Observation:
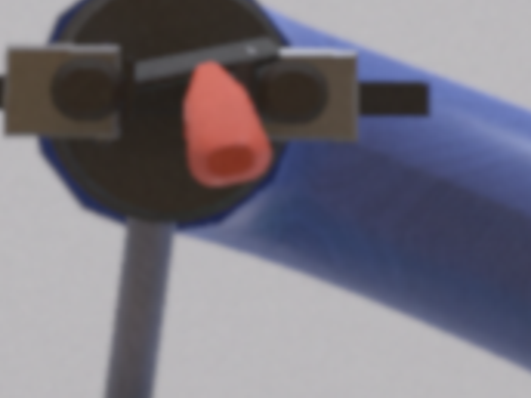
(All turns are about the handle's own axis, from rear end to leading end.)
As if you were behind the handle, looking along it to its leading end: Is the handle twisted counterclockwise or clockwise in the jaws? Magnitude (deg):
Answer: clockwise, 12°
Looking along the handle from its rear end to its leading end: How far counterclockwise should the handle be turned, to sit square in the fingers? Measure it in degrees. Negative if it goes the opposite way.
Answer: 12
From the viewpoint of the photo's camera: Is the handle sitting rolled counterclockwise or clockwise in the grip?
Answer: counterclockwise
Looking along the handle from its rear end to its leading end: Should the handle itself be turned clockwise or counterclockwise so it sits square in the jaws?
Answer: counterclockwise
